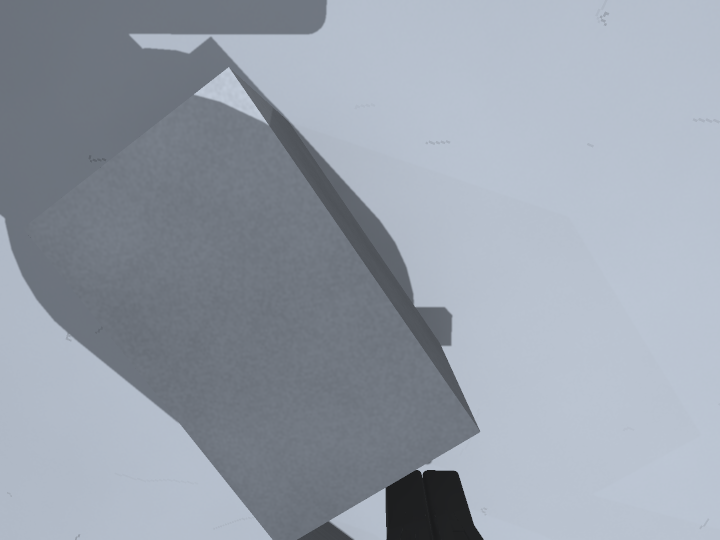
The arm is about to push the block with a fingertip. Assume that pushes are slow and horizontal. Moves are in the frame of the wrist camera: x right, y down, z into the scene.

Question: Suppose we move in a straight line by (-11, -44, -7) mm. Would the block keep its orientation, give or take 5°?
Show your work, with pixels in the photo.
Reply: The push goes from (421, 490) to (379, 325).
In the photo, it goes mostly up.
The center of mass is at (285, 300). Projected to the push's height, it's at (293, 290).
The push's line passes right of the center of mass.
Pushing up, right of the center of mass, turns it counterclockwise.
Answer: No
